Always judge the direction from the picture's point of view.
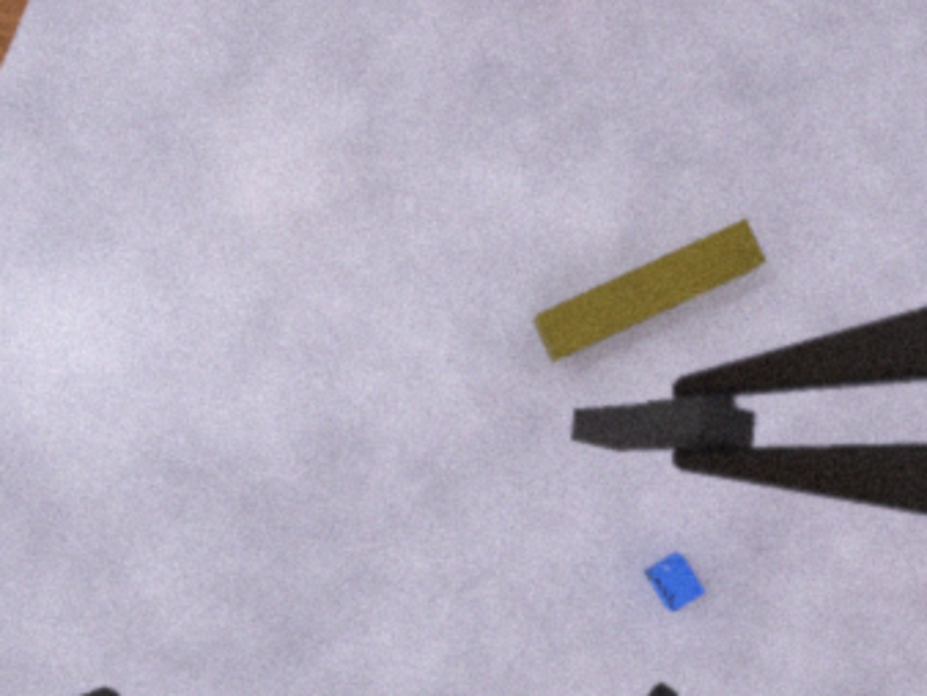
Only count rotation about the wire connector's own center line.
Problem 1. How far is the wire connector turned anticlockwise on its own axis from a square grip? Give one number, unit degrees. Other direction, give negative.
-9.0
